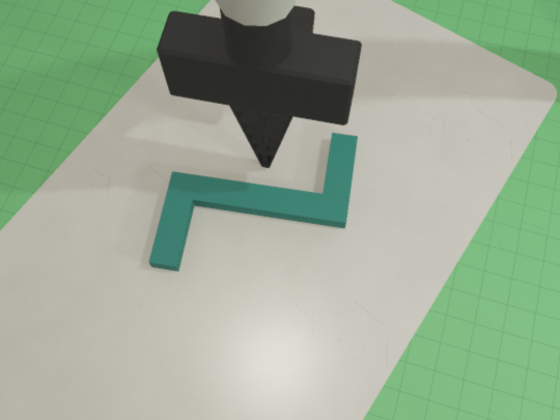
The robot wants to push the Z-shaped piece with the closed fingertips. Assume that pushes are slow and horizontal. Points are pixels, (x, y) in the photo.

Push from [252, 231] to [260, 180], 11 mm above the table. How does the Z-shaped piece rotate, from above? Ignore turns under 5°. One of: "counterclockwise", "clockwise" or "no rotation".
no rotation
